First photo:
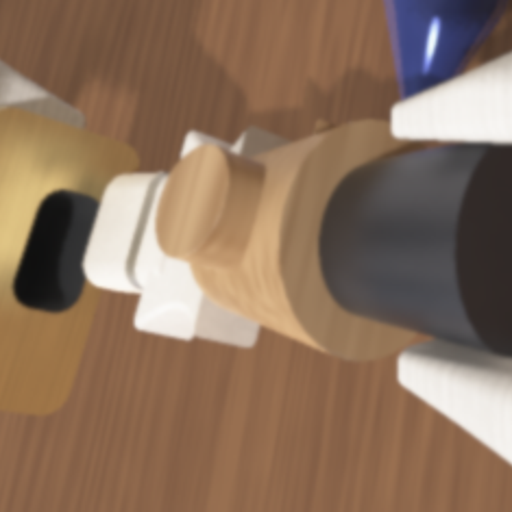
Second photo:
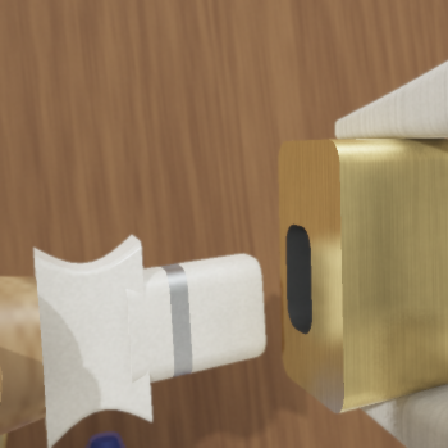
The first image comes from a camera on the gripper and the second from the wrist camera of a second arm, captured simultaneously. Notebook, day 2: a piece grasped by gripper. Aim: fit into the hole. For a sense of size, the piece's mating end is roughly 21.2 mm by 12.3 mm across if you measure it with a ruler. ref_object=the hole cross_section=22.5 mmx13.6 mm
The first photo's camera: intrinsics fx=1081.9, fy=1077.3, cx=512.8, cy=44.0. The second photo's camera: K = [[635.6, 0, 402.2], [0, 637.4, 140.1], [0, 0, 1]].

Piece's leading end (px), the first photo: (122, 232)
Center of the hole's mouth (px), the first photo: (59, 250)
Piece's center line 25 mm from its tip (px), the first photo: (197, 234)
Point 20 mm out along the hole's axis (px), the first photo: (112, 258)
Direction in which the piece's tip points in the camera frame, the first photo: [-0.76, 0.10, 0.65]
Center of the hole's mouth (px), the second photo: (298, 278)
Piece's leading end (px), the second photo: (254, 303)
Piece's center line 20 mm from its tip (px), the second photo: (157, 322)
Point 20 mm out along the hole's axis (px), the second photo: (203, 291)
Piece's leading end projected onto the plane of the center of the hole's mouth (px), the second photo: (286, 298)
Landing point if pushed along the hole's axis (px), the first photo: (104, 230)

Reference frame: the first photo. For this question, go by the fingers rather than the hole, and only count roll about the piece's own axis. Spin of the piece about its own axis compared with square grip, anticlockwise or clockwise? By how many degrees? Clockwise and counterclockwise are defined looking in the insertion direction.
Clockwise, 22°

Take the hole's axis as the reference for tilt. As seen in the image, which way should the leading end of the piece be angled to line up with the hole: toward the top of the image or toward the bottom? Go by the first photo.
top

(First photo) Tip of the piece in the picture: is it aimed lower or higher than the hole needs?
lower

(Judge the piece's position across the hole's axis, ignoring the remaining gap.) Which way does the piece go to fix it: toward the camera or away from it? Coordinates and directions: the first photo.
Toward the camera, 8 mm.

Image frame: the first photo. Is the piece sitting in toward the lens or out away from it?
out

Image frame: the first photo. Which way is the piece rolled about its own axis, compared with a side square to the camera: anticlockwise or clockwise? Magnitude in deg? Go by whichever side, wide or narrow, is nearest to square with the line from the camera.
Clockwise, 13°

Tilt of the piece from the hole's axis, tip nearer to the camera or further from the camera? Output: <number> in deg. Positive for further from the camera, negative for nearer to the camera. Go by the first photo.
-1
